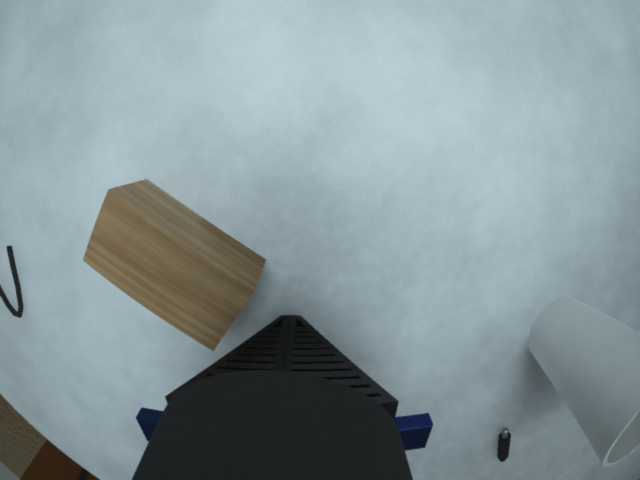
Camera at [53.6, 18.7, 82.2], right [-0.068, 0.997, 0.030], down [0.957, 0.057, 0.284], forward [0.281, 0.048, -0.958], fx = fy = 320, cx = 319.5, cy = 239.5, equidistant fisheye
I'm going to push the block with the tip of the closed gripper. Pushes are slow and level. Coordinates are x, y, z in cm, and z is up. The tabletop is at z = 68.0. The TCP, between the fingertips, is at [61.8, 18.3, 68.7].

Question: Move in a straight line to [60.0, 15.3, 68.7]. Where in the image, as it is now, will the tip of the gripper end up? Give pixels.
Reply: [230, 284]

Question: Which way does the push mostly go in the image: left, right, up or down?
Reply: left

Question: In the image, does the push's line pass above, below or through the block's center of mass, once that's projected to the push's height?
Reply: Through it

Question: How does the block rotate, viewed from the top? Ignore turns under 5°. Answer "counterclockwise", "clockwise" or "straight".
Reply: straight
